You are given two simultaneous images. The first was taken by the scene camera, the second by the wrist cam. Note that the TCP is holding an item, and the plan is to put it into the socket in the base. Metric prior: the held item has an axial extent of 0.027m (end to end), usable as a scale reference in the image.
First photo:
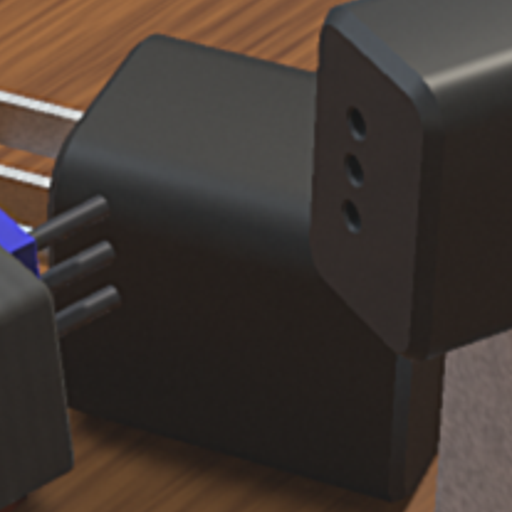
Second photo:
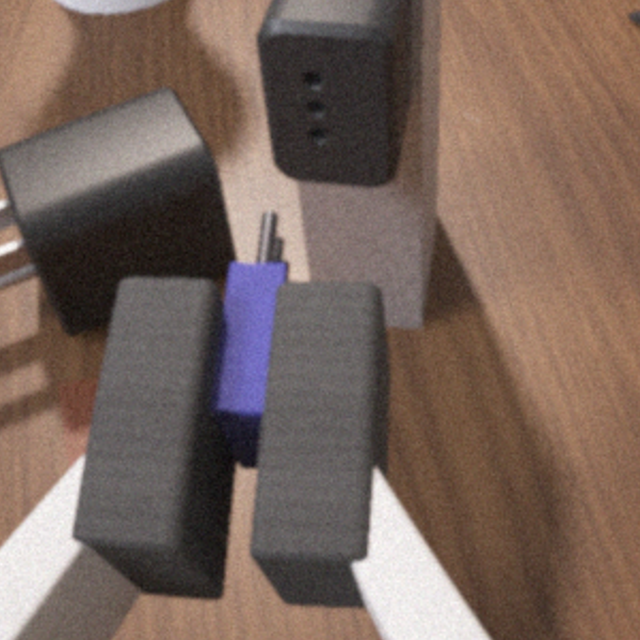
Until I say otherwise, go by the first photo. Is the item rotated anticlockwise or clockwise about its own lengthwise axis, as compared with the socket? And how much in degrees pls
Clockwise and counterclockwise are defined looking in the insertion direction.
1° anticlockwise
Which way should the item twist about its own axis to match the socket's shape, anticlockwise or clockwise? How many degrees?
1° clockwise
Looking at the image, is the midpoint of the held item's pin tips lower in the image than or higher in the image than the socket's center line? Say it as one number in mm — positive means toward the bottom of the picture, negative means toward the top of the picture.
0.0
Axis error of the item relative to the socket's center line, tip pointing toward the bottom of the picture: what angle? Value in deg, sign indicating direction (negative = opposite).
-8
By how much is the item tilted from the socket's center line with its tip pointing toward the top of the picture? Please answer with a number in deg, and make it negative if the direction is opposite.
8
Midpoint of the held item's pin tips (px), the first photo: [108, 251]
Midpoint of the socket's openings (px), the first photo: [353, 170]
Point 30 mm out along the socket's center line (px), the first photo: [51, 271]
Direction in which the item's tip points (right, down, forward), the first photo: [0.85, -0.41, 0.33]
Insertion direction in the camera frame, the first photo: [0.91, -0.28, 0.32]
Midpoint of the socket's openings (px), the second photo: [315, 108]
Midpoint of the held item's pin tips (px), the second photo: [276, 240]
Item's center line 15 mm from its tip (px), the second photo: [263, 348]
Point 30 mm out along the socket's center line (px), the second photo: [267, 276]
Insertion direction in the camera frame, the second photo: [0.10, -0.66, 0.74]
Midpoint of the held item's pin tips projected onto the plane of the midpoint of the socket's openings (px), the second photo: [315, 108]
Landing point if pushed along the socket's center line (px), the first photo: [353, 169]
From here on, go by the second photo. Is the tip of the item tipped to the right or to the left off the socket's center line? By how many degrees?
7° left
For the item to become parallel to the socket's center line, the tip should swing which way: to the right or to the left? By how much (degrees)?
7° right
